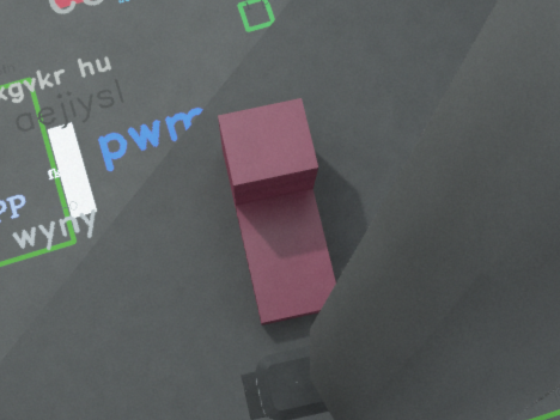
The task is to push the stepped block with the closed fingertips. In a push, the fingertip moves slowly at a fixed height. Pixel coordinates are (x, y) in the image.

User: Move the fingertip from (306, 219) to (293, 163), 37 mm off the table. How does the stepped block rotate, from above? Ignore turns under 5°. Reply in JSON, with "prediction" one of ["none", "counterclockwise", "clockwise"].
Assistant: {"prediction": "counterclockwise"}
